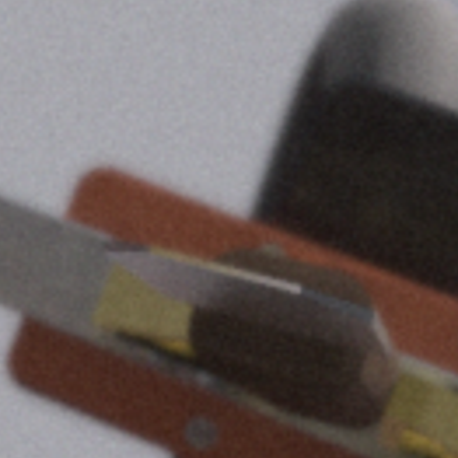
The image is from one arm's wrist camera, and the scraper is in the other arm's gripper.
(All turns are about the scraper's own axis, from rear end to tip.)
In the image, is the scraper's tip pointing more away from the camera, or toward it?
Toward
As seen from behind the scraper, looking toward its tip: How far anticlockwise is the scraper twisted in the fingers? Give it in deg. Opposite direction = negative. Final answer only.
-7
